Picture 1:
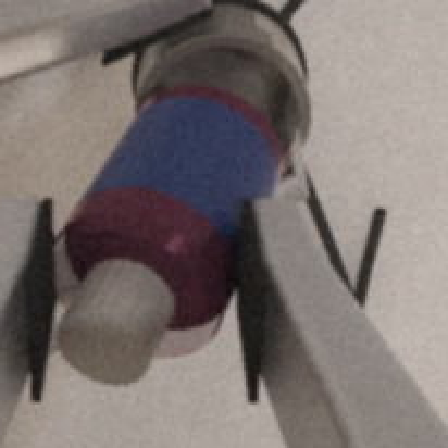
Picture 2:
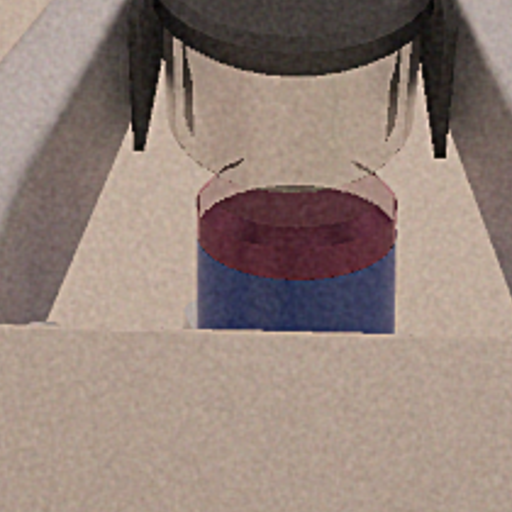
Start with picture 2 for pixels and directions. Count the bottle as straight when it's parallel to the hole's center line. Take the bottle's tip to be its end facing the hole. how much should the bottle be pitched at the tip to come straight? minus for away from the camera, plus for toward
+19°

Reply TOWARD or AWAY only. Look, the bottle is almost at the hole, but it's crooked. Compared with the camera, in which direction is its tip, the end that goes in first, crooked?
AWAY

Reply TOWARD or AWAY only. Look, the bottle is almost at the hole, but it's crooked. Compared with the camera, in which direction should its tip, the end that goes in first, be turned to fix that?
TOWARD

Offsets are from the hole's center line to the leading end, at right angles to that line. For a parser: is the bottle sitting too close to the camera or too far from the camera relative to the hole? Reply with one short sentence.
It is too close to the camera.

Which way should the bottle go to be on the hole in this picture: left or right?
left

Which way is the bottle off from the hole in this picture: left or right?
right
